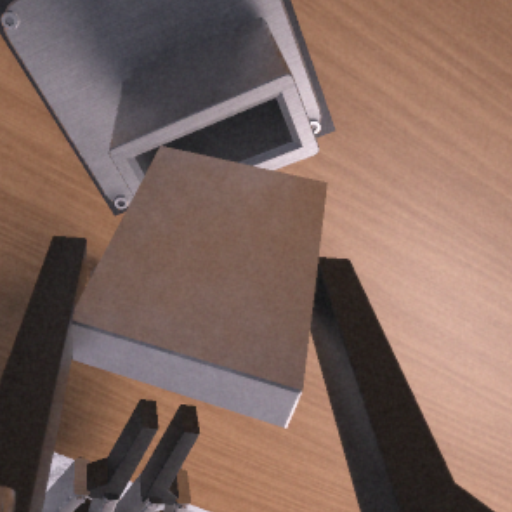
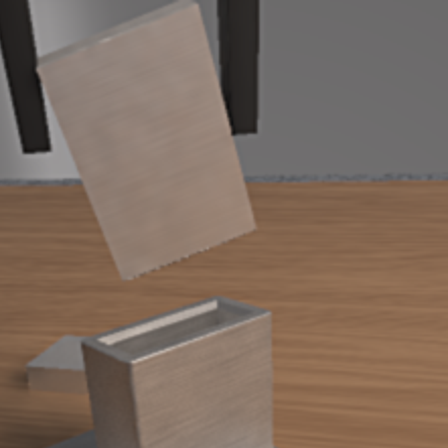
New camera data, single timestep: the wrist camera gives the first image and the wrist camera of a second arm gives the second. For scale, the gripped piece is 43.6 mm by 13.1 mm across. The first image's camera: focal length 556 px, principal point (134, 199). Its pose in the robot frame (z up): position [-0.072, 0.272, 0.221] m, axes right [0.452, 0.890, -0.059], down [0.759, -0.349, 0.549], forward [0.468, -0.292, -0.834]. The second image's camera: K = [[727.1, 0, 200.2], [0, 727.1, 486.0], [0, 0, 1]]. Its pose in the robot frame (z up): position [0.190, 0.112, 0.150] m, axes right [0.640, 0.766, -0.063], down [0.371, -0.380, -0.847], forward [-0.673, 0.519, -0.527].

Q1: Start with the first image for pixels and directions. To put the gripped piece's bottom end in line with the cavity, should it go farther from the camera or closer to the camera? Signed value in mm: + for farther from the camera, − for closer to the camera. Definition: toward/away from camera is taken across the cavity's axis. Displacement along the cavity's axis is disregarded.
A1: 2.3
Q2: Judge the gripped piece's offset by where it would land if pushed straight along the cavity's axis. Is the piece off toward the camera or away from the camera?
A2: toward the camera
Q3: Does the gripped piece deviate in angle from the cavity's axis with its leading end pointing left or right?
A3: Right
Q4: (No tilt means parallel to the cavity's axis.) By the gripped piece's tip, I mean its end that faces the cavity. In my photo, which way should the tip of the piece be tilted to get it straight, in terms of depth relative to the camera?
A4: Away from the camera
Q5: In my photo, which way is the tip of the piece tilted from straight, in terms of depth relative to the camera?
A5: Toward the camera
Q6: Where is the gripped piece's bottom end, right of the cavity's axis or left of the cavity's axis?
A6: Right
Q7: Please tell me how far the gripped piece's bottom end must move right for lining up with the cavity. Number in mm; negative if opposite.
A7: -5.7
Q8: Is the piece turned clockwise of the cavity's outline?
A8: Yes.
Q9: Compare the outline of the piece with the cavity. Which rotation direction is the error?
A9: Clockwise
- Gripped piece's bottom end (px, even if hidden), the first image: (237, 181)
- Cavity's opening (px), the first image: (212, 152)
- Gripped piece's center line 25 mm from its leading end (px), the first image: (217, 245)
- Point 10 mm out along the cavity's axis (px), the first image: (214, 168)
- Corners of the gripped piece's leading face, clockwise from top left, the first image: (162, 146), (325, 182), (313, 217), (159, 181)
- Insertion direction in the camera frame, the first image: [0.06, -0.55, 0.83]
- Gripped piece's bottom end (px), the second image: (186, 249)
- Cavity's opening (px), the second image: (178, 325)
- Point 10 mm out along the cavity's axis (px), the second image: (175, 294)
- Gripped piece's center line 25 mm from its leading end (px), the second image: (159, 170)
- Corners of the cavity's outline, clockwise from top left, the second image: (105, 339), (216, 302), (247, 312), (134, 351)
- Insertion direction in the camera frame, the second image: [0.06, 0.85, 0.53]
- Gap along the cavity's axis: 22.8 mm
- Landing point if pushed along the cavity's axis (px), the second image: (191, 319)
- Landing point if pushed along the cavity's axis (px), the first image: (230, 142)
